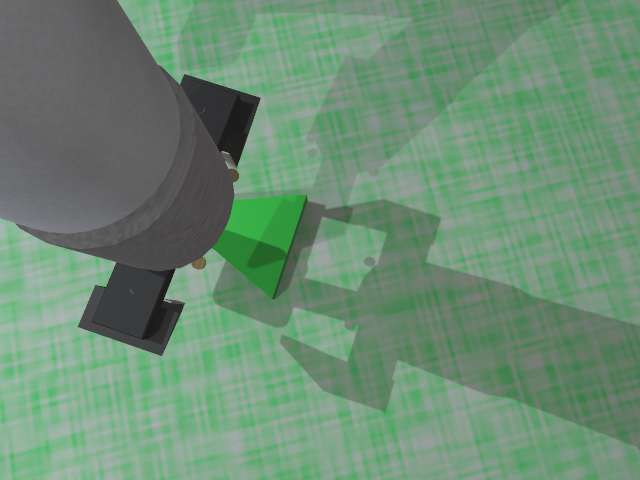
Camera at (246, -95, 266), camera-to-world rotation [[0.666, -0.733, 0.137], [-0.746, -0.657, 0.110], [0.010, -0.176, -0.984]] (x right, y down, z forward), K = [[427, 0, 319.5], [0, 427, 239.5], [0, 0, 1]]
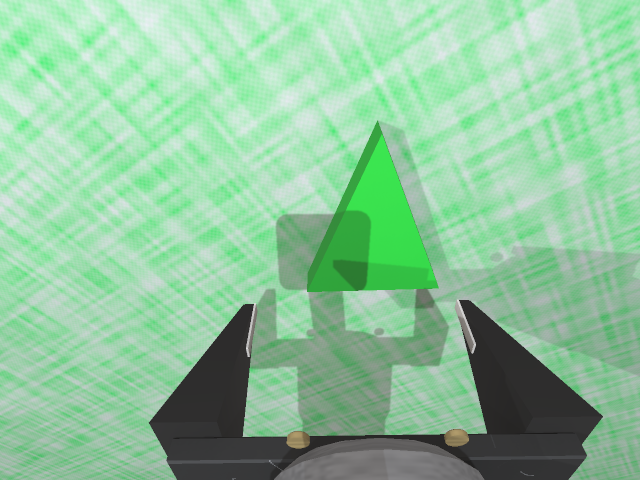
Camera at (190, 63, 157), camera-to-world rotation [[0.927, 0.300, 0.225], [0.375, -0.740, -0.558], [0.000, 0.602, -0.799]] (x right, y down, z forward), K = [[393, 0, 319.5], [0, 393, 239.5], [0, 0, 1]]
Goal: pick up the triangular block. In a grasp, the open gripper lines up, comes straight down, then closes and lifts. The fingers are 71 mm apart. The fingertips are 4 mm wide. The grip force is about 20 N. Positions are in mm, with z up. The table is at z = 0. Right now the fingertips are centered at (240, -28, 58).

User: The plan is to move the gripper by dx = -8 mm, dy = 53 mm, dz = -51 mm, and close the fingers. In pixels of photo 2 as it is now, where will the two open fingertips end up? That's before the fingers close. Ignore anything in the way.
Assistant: (292, 113) and (479, 108)

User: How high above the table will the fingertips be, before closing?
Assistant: 8 mm

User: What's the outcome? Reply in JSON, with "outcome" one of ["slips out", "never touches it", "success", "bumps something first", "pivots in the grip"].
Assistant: {"outcome": "never touches it"}

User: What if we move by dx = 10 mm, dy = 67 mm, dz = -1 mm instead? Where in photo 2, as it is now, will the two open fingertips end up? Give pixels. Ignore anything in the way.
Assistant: (361, 155) and (624, 148)

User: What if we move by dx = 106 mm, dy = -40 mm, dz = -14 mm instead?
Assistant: (440, 392) and (582, 390)

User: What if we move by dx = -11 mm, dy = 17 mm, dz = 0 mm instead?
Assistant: (238, 265) and (455, 260)

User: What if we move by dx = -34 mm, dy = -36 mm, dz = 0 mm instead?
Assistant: (147, 344) and (328, 341)
